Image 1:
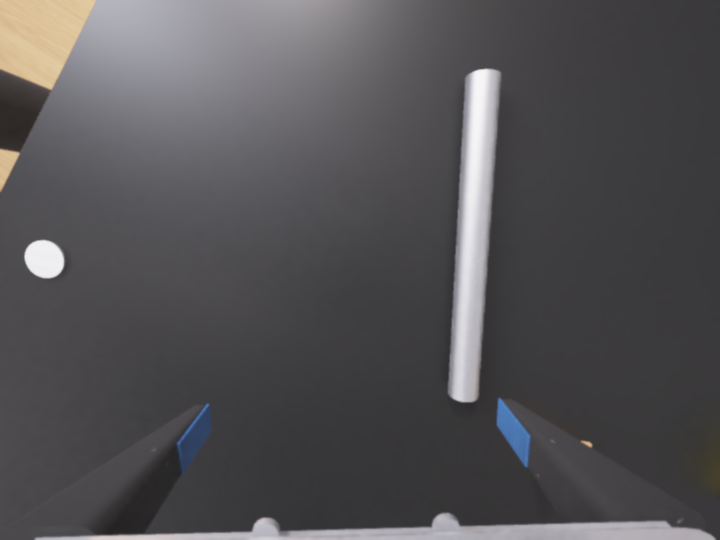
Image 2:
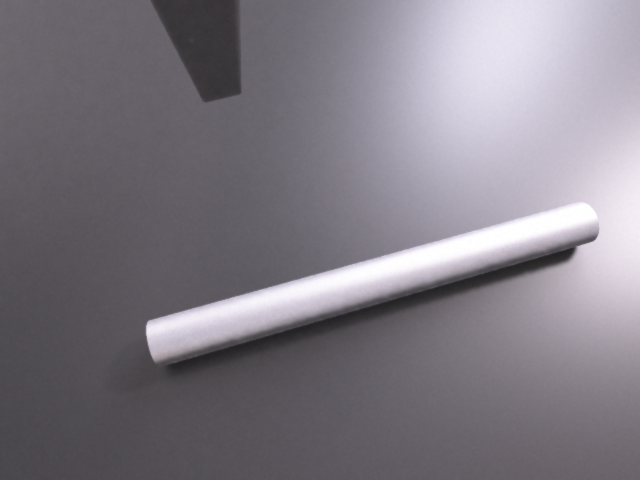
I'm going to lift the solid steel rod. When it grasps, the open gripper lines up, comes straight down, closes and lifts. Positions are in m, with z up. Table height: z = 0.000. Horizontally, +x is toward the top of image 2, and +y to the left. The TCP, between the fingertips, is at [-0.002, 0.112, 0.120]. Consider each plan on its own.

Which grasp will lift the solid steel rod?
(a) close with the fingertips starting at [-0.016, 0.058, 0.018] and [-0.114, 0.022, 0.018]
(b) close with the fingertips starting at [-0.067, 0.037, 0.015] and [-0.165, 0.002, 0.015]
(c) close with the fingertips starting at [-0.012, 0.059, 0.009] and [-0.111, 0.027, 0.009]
(c)

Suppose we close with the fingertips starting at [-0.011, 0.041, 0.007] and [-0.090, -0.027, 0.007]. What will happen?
It swings in the fingers, since they grip too far from its center of mass.

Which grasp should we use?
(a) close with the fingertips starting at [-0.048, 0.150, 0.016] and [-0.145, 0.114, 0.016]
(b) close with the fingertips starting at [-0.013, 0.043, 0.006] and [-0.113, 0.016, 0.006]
(b)

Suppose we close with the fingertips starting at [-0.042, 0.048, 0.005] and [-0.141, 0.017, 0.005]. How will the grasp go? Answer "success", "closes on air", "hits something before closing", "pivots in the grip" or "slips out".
success

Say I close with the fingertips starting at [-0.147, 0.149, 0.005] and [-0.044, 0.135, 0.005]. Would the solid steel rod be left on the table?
Yes.

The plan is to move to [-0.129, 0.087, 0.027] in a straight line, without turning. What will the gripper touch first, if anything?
Nothing
